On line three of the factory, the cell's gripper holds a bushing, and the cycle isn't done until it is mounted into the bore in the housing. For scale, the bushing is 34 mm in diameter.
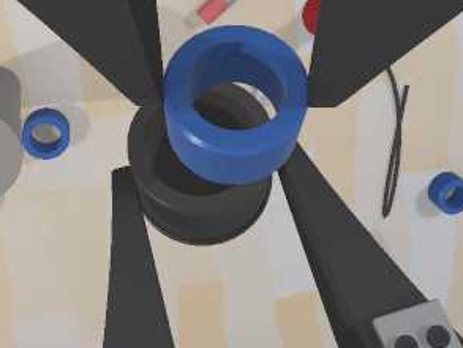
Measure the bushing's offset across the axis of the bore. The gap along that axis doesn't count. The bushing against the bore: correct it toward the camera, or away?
away
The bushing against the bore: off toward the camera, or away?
toward the camera
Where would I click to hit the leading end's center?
(233, 121)
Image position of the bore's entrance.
(201, 140)
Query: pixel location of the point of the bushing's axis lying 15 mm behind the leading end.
(235, 94)
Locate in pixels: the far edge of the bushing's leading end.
(232, 64)
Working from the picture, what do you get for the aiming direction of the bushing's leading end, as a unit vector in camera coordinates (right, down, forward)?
[-0.04, 0.45, 0.89]
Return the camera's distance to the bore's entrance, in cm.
18.5 cm
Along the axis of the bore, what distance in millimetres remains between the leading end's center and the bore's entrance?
25.7 mm
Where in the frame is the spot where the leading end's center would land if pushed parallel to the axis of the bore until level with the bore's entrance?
(230, 158)
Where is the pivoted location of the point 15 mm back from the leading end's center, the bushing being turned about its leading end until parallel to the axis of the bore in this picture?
(234, 94)
